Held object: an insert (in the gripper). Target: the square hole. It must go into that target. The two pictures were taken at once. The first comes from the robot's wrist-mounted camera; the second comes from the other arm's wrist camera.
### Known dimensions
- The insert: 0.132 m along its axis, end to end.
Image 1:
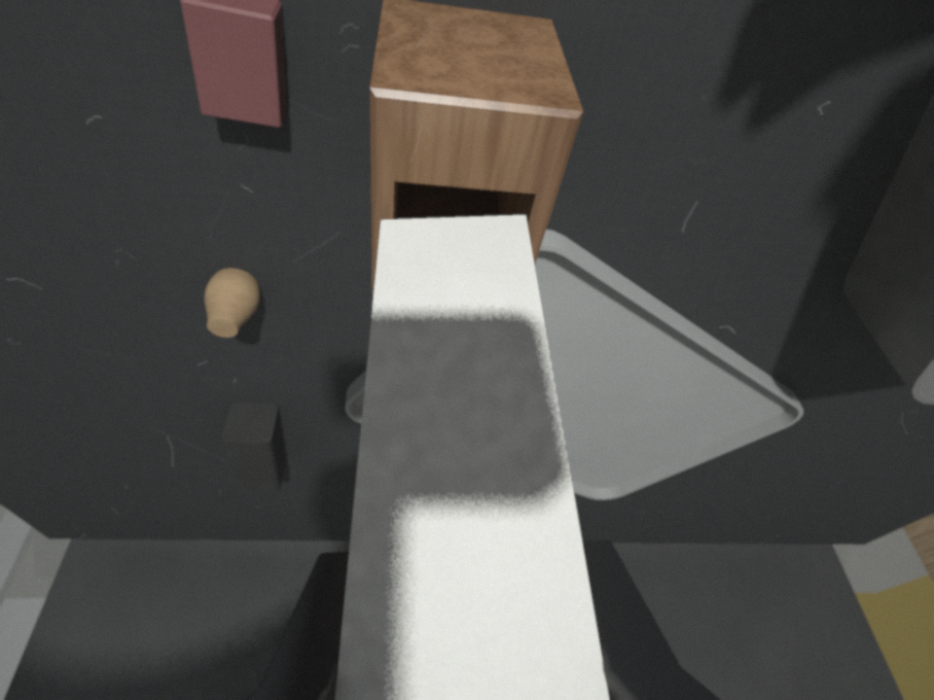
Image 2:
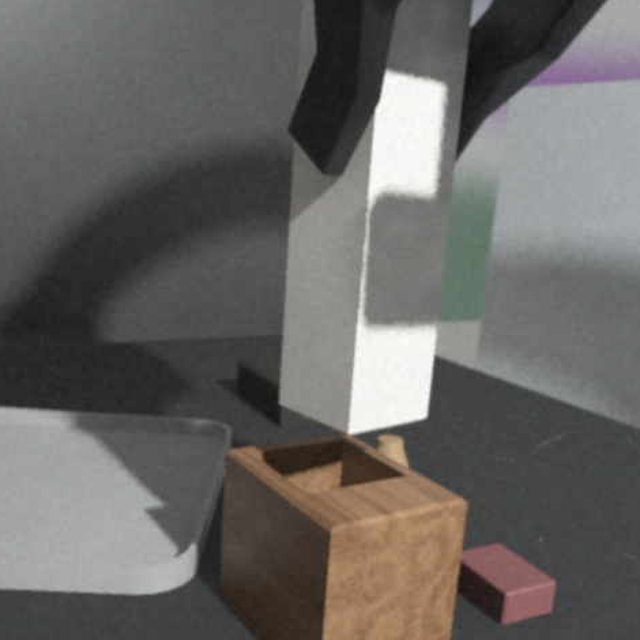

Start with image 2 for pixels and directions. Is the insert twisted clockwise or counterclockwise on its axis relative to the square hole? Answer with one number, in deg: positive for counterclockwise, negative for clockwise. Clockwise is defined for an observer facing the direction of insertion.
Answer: 8
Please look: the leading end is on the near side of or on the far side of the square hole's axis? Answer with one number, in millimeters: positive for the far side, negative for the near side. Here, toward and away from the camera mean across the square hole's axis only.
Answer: -6
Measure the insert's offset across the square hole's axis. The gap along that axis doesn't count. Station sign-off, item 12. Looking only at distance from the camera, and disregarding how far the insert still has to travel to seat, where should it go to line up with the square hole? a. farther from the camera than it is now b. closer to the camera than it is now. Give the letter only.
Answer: a
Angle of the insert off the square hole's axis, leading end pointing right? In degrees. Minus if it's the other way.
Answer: 0
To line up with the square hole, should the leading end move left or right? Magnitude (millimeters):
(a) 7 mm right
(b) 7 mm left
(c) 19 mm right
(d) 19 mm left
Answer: b
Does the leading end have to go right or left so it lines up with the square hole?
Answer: Left
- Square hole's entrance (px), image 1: (457, 243)
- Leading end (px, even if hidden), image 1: (455, 267)
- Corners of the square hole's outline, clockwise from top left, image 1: (394, 181), (536, 193), (509, 292), (391, 284)
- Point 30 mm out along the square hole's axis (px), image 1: (461, 316)
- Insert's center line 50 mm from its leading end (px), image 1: (461, 432)
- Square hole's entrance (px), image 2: (327, 463)
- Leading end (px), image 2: (352, 413)
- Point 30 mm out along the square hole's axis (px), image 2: (333, 380)
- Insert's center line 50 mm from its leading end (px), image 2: (365, 263)
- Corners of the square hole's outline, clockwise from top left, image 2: (250, 452), (343, 439), (407, 475), (307, 494)
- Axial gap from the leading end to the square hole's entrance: 21 mm
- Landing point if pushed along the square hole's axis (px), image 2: (347, 472)
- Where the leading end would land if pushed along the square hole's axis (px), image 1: (453, 218)
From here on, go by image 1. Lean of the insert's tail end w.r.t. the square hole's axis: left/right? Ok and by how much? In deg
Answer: 0 deg
